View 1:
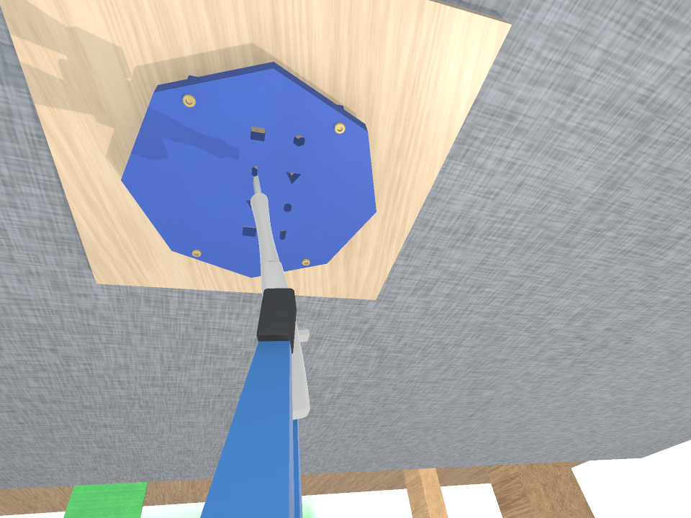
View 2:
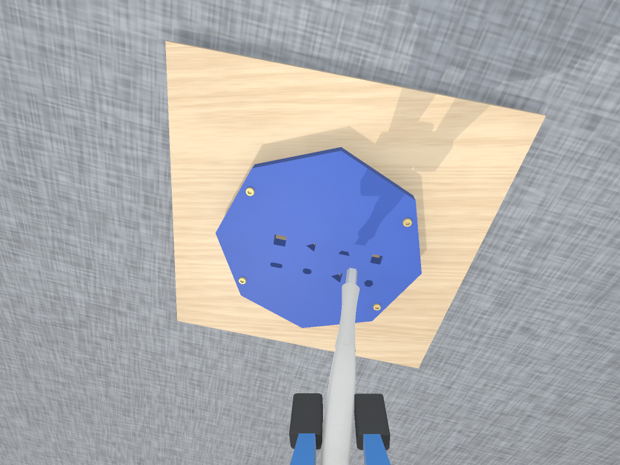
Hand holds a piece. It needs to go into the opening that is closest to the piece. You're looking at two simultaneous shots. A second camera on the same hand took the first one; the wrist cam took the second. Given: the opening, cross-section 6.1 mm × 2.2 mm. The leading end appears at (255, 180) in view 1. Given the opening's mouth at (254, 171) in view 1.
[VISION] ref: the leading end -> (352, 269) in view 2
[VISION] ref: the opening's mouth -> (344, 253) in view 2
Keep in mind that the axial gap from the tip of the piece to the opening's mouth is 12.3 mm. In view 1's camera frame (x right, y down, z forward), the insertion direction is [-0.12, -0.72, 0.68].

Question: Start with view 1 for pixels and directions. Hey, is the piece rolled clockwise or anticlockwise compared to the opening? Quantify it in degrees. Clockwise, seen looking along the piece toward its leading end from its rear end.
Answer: Anticlockwise, 0.8°
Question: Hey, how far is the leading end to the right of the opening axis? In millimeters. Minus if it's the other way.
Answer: +0.6
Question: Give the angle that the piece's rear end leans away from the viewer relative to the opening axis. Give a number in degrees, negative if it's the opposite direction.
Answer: +2.7
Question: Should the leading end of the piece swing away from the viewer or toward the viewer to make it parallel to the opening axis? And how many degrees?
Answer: Away, 2.7°
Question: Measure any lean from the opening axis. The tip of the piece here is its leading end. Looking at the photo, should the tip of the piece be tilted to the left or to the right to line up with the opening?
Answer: To the right.
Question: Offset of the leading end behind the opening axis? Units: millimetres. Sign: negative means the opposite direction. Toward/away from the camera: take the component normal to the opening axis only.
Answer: -4.3
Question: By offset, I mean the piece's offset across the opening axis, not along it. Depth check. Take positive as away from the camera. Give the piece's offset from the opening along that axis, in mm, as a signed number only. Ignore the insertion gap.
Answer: -4.3
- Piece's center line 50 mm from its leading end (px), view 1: (273, 284)
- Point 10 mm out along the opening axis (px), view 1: (253, 185)
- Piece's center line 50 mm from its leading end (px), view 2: (343, 364)
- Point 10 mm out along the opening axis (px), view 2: (344, 264)
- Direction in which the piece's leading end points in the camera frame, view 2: [0.17, -0.60, 0.78]
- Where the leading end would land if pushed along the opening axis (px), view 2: (352, 255)
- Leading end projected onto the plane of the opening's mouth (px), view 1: (256, 162)
